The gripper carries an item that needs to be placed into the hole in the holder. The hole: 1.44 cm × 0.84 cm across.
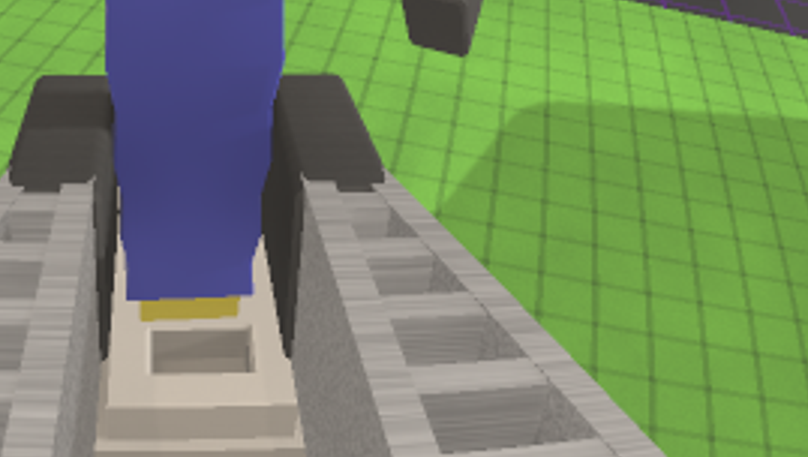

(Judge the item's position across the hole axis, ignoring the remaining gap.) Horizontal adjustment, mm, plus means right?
1.9 mm
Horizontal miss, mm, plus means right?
-1.9 mm
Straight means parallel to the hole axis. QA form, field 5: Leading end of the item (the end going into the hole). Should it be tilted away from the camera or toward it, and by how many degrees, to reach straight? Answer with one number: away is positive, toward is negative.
-15°
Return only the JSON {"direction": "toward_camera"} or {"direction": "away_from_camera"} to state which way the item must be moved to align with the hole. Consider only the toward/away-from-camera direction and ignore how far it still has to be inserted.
{"direction": "away_from_camera"}
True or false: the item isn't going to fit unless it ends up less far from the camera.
False
